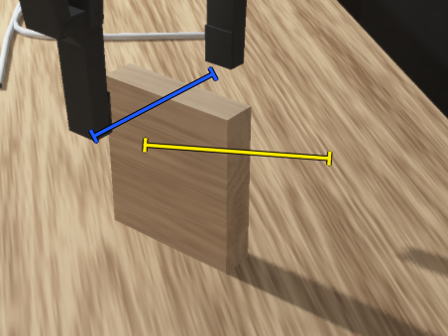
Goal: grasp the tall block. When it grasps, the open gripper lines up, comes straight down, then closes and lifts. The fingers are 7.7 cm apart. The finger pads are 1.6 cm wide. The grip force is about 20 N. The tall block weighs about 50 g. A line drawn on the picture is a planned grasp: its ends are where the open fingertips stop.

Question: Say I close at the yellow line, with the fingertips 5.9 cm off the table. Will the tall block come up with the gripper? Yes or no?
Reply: No
